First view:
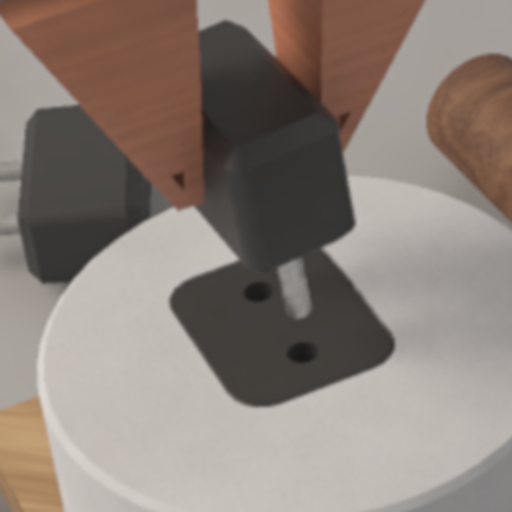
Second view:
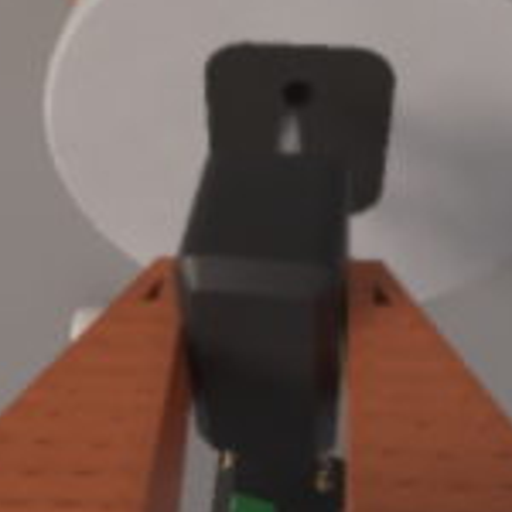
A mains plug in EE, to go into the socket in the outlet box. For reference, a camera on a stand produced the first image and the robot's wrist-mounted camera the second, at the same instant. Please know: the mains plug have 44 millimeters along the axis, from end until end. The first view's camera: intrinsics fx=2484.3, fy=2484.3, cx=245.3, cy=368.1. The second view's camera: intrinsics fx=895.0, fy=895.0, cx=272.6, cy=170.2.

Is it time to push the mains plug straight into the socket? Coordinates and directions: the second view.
No. Tilt the mains plug's tail end 3° right and 2° away from the camera, pivoting on its tip. Turn it 2° clockwise, as seen from its tail end. Then slide it straight in.
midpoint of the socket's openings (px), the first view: x=280, y=321
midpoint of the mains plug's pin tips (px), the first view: x=275, y=284
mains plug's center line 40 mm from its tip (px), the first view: x=235, y=98
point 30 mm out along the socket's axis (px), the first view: x=263, y=188
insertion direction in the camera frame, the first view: [0.10, 0.74, 0.67]
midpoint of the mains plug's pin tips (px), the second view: x=295, y=167
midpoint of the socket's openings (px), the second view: x=297, y=137
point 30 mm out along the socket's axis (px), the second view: x=286, y=268
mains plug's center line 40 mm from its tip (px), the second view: x=261, y=360
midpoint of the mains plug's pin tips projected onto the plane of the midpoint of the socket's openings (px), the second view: x=298, y=135
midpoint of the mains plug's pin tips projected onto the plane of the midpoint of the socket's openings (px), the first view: x=279, y=320
